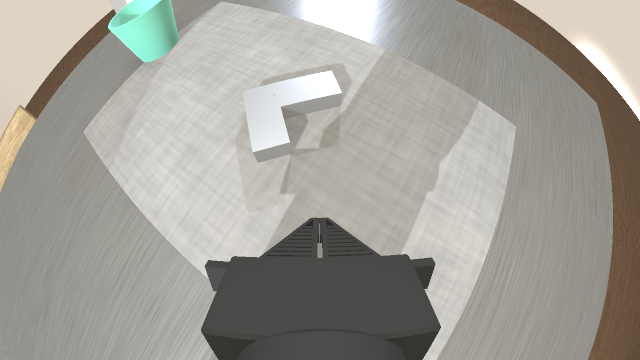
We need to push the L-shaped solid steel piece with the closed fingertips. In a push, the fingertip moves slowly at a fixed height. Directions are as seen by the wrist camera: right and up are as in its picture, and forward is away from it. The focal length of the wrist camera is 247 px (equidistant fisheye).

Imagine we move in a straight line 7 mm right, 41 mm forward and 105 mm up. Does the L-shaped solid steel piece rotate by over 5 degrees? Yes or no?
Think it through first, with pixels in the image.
The push goes from [319, 222] to [327, 87].
In the image, it goes mostly up.
The center of mass is at [285, 108].
The push's line passes right of the center of mass.
Pushing up, right of the center of mass, turns it counterclockwise.
Answer: Yes

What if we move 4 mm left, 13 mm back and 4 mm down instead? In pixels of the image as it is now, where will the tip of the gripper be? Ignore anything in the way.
[313, 232]
